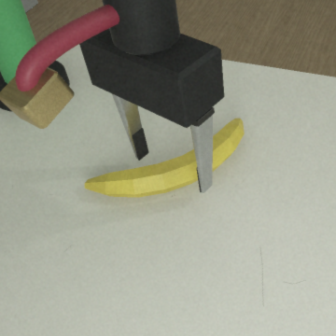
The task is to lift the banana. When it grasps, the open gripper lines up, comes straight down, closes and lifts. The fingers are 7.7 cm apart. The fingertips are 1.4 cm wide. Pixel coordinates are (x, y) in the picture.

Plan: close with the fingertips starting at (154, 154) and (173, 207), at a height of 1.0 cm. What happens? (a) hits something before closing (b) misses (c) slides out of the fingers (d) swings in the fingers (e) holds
e
